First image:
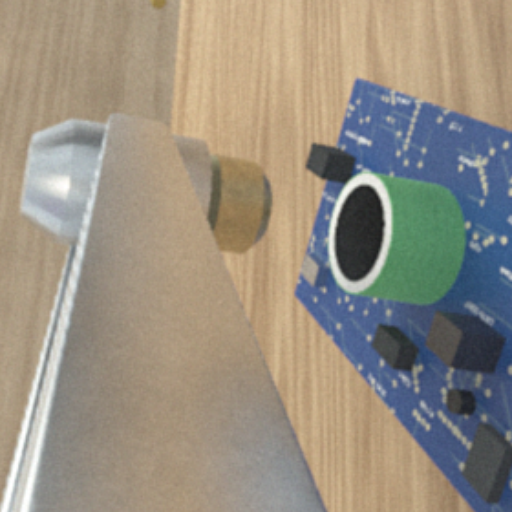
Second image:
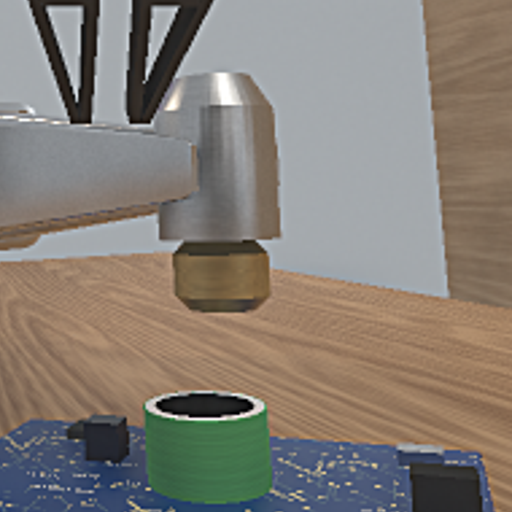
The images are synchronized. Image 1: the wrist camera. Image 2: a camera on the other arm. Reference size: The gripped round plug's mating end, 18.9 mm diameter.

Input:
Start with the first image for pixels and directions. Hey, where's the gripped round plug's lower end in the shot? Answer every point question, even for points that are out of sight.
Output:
(259, 208)

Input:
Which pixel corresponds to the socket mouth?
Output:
(358, 232)

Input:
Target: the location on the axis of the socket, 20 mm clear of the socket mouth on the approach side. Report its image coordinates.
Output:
(264, 216)

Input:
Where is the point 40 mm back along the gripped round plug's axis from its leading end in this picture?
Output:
(61, 180)

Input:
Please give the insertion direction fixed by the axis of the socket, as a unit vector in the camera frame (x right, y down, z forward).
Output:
[0.97, 0.17, 0.18]

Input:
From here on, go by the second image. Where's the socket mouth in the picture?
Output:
(204, 405)

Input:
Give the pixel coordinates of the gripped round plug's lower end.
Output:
(222, 308)

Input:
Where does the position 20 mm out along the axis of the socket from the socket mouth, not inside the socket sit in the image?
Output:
(197, 305)

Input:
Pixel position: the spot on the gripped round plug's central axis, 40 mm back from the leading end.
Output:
(212, 111)

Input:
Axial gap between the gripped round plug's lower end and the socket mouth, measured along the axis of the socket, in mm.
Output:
19.3 mm

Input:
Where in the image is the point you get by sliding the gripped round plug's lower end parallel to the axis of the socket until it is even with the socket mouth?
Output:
(229, 406)

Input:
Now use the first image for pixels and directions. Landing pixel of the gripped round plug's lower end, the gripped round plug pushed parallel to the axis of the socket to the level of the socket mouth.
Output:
(347, 223)

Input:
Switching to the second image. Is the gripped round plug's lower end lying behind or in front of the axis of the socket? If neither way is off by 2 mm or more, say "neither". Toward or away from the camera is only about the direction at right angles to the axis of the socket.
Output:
neither

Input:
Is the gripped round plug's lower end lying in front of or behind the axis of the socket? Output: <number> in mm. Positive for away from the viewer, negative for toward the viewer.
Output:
-1.1

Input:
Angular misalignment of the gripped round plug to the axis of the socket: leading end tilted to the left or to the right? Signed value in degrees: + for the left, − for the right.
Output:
1

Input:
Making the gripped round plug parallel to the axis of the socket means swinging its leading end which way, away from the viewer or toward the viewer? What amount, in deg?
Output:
away, 1°

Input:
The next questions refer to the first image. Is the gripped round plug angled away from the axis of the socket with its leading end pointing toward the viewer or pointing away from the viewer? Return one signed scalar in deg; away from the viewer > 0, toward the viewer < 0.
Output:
-1

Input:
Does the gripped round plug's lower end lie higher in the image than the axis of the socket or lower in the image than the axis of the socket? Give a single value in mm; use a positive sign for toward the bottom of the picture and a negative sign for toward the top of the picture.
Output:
-1.4
